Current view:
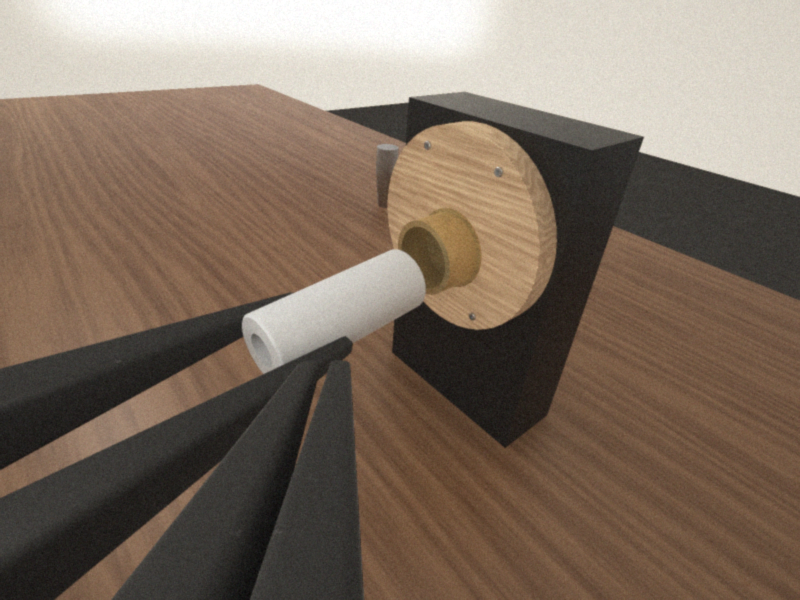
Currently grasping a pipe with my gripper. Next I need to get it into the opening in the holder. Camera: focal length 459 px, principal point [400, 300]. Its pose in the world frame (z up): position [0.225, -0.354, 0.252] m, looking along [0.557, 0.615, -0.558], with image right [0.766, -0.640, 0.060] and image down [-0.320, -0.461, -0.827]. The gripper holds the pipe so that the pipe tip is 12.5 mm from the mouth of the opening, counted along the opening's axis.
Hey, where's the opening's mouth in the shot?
[422, 258]
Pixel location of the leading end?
[402, 279]
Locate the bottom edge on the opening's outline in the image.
[433, 288]
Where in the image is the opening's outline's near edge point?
[441, 250]
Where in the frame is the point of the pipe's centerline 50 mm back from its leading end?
[319, 321]
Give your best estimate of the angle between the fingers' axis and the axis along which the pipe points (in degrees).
0°
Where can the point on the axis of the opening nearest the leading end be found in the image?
[403, 265]
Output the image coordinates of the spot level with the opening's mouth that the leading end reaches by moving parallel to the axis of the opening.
[421, 271]
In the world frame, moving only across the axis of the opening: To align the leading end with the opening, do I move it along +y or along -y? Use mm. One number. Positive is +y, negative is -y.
0.5
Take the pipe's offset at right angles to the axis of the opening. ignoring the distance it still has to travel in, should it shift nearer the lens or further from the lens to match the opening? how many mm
nearer the lens, 4.3 mm
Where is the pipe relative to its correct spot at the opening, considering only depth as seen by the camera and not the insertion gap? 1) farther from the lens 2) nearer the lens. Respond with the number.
1
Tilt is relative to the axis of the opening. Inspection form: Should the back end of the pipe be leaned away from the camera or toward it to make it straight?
The back end should be leaned 2° away from the camera.
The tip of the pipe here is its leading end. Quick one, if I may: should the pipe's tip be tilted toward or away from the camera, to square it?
Toward
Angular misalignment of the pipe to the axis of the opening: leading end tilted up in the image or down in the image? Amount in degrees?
up, 5°
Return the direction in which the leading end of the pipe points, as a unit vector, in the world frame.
[1.00, 0.08, 0.04]
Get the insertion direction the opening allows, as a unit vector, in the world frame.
[1.00, 0.00, 0.00]
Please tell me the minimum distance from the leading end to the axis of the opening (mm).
7.5 mm
